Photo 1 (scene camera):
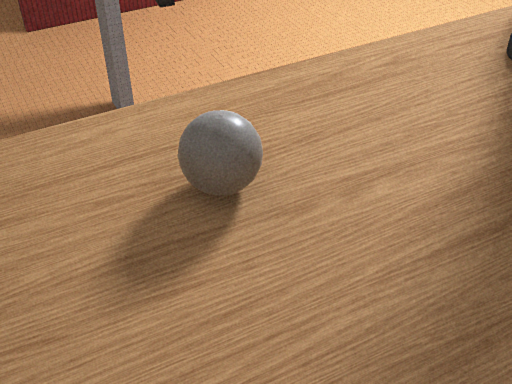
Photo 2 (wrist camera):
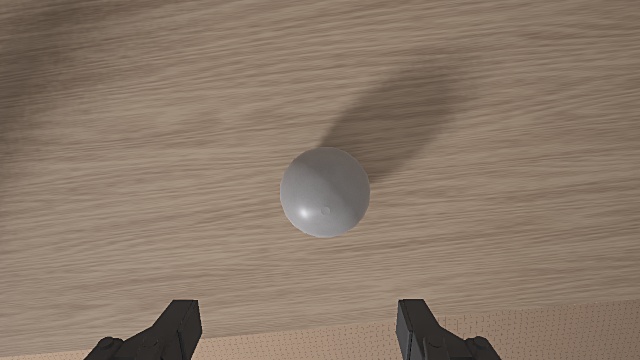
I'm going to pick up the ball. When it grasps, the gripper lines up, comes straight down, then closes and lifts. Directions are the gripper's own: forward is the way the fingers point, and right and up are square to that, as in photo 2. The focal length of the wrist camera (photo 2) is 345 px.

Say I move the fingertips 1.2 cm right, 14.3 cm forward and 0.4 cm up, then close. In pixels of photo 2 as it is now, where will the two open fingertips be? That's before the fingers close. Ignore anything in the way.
(274, 185) and (375, 185)

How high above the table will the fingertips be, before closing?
2.5 cm

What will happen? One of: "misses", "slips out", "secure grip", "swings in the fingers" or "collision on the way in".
secure grip

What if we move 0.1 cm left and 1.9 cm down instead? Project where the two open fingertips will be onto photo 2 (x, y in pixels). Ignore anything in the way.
(203, 352) and (390, 351)

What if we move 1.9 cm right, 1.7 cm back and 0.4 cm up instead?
(237, 340) and (460, 340)

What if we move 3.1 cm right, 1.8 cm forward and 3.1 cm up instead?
(276, 227) and (464, 227)
